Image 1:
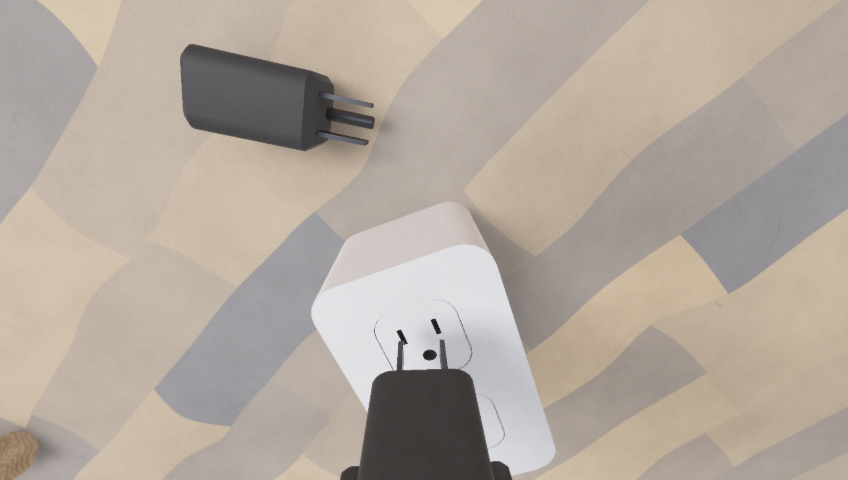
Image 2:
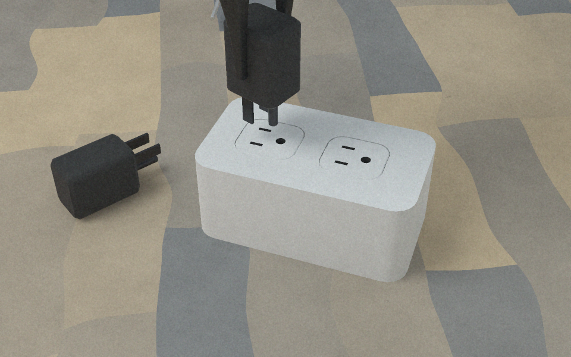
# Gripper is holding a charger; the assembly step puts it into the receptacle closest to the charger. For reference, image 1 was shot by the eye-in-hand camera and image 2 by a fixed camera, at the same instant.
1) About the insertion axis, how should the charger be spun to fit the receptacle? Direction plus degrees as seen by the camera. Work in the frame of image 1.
CCW 19°

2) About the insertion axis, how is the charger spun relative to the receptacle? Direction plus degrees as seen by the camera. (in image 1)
CW 19°

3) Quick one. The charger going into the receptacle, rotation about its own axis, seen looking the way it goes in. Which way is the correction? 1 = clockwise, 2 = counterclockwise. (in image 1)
2

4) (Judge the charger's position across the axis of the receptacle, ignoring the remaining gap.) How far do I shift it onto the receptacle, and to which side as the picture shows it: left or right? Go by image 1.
0.9 mm to the right

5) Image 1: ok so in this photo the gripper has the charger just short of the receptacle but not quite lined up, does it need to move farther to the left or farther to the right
farther to the right

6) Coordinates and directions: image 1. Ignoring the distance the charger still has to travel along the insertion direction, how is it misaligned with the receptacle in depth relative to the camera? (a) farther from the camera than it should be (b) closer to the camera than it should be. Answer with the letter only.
b

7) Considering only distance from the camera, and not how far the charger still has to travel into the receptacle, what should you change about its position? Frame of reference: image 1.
Move it farther from the camera

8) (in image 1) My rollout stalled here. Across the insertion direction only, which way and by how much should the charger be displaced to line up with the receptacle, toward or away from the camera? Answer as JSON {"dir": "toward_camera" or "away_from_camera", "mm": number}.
{"dir": "away_from_camera", "mm": 2.8}
